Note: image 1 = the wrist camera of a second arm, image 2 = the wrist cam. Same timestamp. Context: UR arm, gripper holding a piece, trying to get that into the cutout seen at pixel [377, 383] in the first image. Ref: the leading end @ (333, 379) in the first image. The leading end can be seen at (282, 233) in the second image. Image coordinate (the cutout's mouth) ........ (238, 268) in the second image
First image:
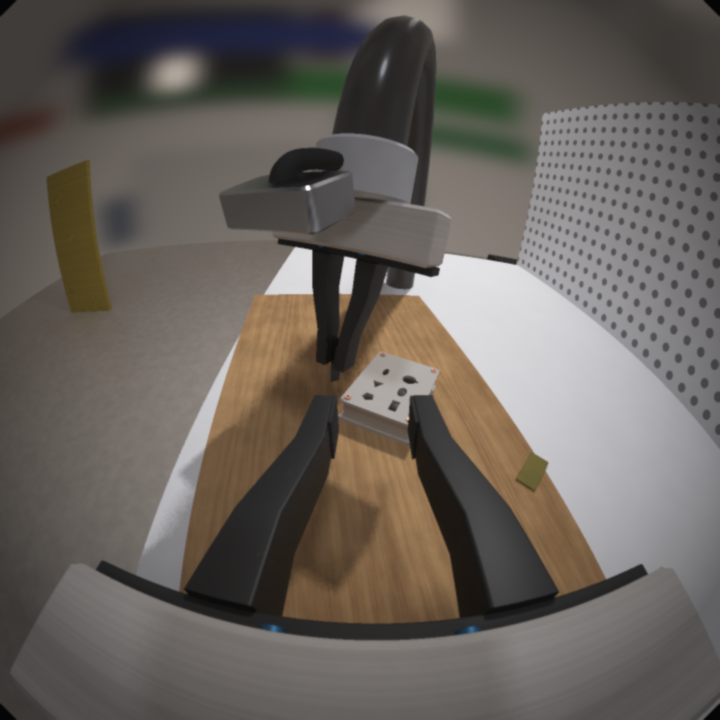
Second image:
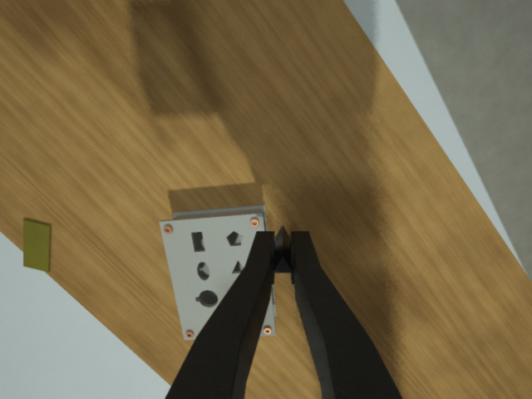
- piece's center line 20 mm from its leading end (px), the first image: (334, 360)
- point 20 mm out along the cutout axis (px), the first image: (379, 366)
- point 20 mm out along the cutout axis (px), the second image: (233, 285)
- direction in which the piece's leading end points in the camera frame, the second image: [0.04, -0.24, 0.97]
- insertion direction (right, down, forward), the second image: [0.04, -0.24, 0.97]
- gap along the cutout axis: 9.7 mm
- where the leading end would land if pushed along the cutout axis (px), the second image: (282, 227)
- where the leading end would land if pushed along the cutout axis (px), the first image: (333, 388)
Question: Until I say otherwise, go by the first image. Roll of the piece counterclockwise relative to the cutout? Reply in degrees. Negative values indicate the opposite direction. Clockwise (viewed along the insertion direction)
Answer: -5
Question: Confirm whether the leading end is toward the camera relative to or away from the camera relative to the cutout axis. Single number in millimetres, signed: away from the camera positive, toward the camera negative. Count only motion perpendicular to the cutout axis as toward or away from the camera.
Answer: -12.3
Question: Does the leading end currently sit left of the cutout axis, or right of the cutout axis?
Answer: left
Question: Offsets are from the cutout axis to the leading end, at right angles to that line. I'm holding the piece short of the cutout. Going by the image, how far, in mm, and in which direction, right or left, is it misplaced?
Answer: 39.9 mm, left
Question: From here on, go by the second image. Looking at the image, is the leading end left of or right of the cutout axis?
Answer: right
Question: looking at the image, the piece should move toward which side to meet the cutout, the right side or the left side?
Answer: the left side
